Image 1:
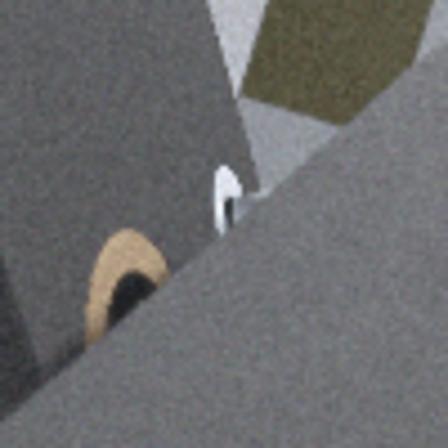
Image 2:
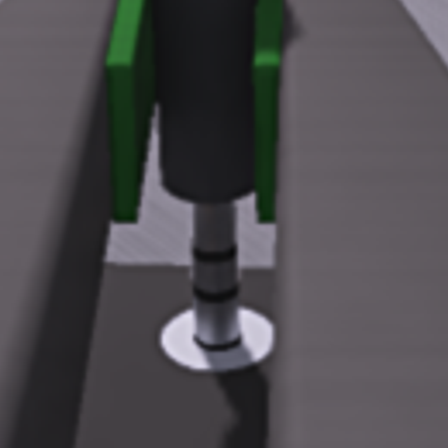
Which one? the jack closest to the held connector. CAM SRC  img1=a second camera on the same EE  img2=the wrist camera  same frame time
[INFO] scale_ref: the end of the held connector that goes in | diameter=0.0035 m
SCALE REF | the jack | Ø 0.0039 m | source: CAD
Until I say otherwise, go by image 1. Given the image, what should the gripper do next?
It's lined up and straight, so slide it straight in.
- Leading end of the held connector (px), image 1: (233, 217)
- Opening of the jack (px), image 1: (231, 217)
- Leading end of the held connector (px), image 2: (217, 336)
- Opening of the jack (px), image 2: (218, 337)
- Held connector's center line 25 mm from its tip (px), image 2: (207, 42)
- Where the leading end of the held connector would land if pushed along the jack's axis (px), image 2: (217, 338)
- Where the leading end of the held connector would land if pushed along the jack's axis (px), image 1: (231, 217)
